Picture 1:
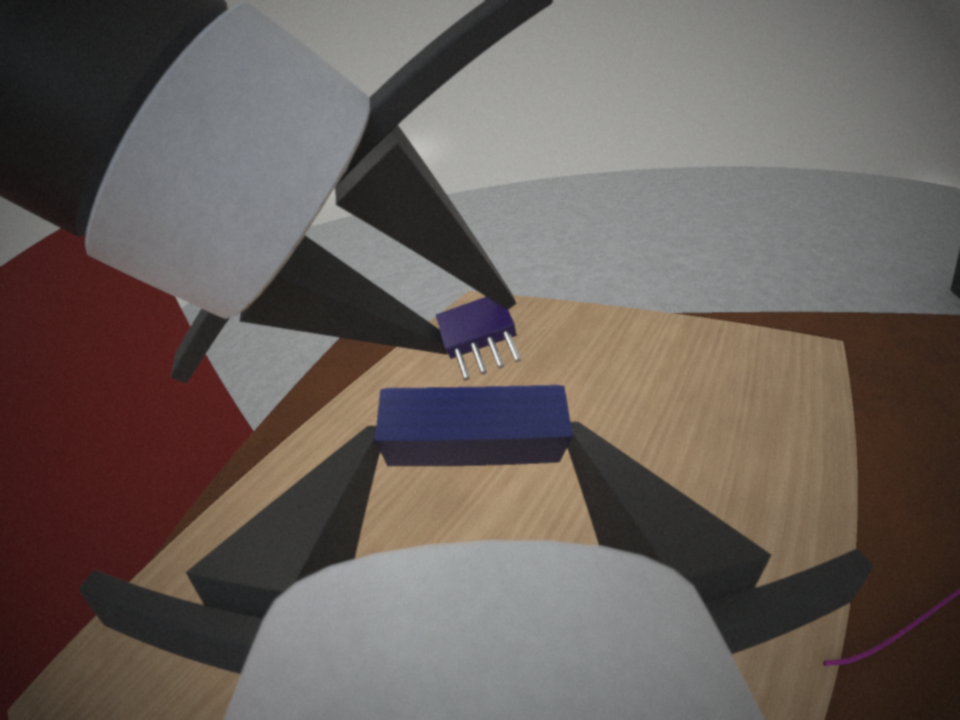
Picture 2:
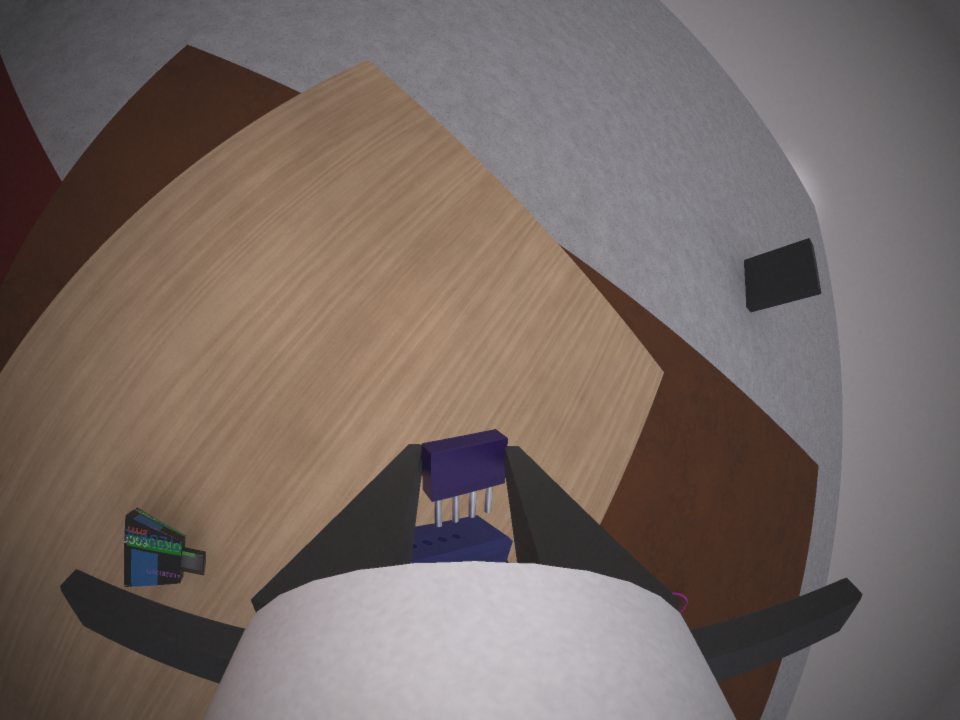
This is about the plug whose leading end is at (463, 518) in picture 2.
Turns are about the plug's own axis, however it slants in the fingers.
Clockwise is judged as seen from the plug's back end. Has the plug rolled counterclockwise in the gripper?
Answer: Yes

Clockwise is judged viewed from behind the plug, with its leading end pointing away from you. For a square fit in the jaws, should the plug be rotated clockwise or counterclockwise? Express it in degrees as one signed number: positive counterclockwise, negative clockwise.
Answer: -26.6

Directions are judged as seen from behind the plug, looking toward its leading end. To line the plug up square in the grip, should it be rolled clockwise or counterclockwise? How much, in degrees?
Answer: Clockwise, 26.6°

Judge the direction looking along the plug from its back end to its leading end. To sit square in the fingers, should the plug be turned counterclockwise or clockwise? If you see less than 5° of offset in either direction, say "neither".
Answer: Clockwise
